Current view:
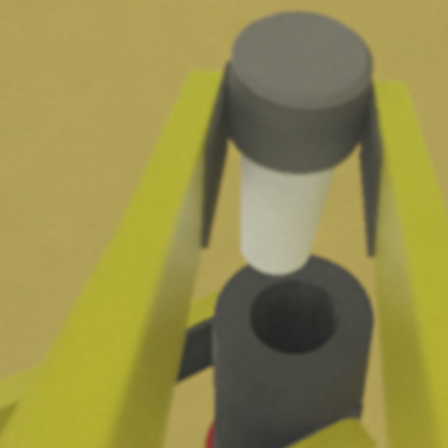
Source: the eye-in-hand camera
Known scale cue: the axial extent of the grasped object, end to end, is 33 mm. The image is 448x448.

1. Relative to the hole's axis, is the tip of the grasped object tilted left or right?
Left

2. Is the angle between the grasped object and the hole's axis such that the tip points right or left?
Left

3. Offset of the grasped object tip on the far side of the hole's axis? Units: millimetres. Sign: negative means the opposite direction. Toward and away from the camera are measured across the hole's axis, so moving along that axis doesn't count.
0.1
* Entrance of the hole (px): [294, 316]
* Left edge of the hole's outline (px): [249, 313]
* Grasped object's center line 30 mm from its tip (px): [301, 71]
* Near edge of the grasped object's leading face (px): [273, 273]
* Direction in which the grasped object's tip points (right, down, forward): [-0.14, 0.75, 0.65]
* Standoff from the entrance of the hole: 14.3 mm
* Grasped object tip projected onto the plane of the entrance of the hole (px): [272, 314]
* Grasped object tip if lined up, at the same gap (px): [298, 247]
